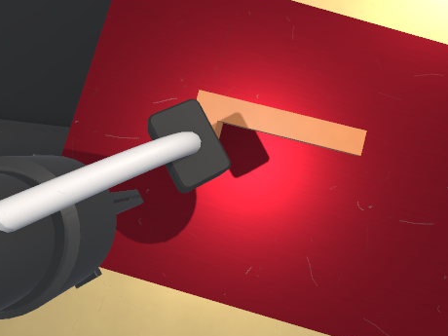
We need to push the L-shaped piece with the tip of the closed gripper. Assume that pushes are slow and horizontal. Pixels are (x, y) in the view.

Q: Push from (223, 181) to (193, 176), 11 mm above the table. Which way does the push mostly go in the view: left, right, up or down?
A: left

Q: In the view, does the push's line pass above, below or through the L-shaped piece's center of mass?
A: Below it

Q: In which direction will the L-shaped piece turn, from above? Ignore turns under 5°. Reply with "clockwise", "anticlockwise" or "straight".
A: clockwise
